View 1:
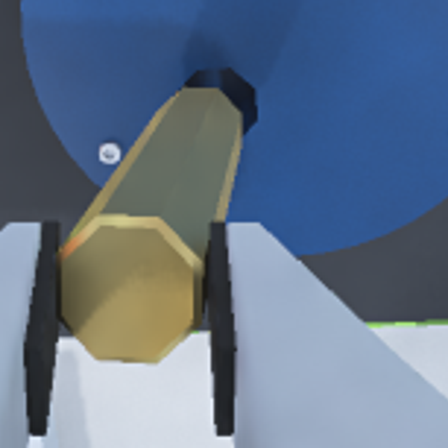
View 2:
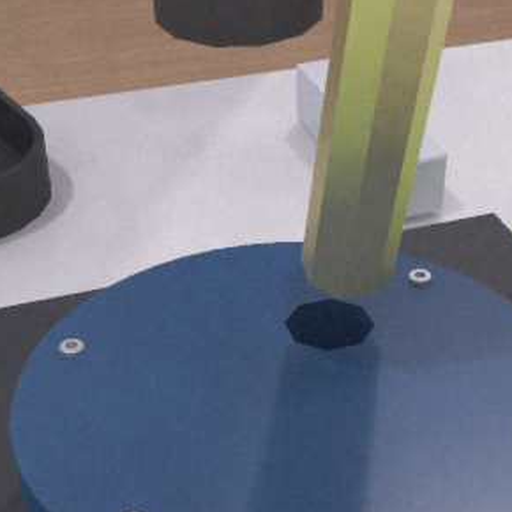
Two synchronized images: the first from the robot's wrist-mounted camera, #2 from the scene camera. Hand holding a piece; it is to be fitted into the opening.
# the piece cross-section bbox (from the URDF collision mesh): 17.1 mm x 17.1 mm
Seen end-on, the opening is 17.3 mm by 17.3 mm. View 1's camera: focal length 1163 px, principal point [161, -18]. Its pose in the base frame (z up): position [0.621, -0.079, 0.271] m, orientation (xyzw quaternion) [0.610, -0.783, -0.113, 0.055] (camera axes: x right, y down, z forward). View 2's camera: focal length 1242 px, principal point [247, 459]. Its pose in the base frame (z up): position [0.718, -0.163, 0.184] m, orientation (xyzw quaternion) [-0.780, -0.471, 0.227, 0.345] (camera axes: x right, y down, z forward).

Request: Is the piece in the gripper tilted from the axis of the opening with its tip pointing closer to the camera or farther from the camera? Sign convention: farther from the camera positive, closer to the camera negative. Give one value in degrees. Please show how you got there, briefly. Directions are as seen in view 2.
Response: If it were straight, the piece would be seen about 57° from end-on
It's seen about 48° from end-on
Its back end leans 57 - 48 = 9° closer to the camera, so its tip points farther from the camera
Answer: 9

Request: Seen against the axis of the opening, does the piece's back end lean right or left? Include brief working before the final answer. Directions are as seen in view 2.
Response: Tip at [346, 271]
50 mm back along its center line: [385, 51]
If it were straight, that would be at [352, 25]
The difference has a component of 33.2 px right
At about 5.89 px/mm, that's 33.2 / 5.89 = 5.6 mm
Its back end leans asin(5.6 / 50) = 6° that way, so its tip points left
Answer: right

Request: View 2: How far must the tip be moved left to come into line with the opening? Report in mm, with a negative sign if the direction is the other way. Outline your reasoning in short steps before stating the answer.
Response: Tip at [346, 271], opening at [329, 324]
Gap along the axis ≈ 12.0 mm
Pushed straight in, it lands at [344, 321]
Its miss has a component of 15.3 px right
Scale that way ≈ 4.88 px/mm
Offset = 15.3 / 4.88 = 3.1 mm
Answer: 3.1

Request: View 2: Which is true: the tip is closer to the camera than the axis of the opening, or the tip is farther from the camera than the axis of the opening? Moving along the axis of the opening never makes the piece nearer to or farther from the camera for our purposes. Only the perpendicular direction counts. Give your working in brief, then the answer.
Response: View 2: tip at [346, 271], opening at [329, 324]
View 1: tip at [199, 128], opening at [216, 107]
Let g be the gap along the axis, d the offset away from view 2's camera, and s the offset to the right in view 2
s ≈ 3.1 mm
In view 2 it looks 10.4 mm out along the axis: 0.82 g + 0.57 d = 10.4
In view 1 it looks 4.4 mm out along the axis: 0.35 g + 0.9 d - 0.26 s = 4.4
Solving: g = 11.9 mm, d = 1.2 mm
Answer: farther
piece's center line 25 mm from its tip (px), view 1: [189, 152]
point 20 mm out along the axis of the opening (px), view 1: [215, 142]
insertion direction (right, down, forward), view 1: [0.05, -0.24, 0.97]
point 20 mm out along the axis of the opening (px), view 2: [330, 239]
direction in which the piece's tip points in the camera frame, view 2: [-0.07, 0.62, 0.78]
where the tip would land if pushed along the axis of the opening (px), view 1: [200, 108]
